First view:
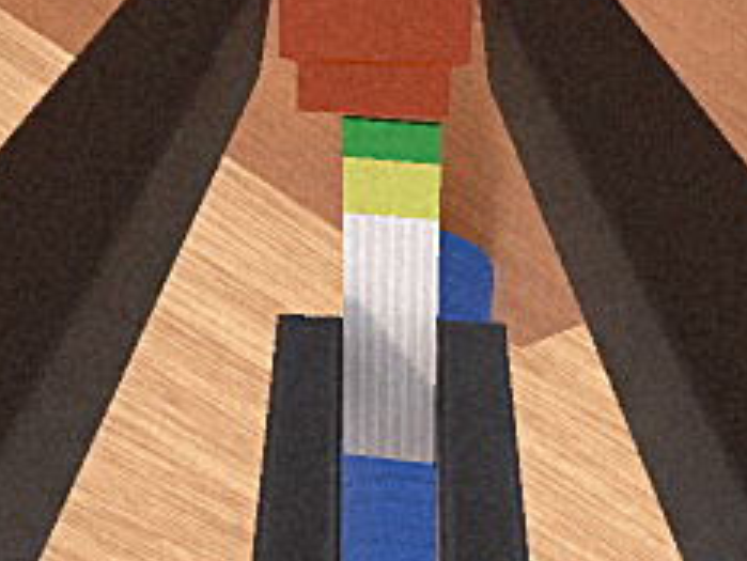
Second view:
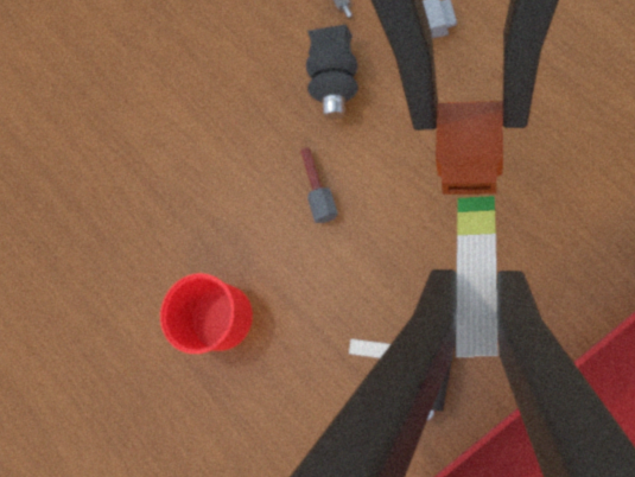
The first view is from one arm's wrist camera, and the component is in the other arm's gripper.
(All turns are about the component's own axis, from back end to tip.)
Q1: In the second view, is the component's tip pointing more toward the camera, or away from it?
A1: away

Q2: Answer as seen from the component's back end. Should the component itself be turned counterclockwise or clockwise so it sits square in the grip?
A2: clockwise
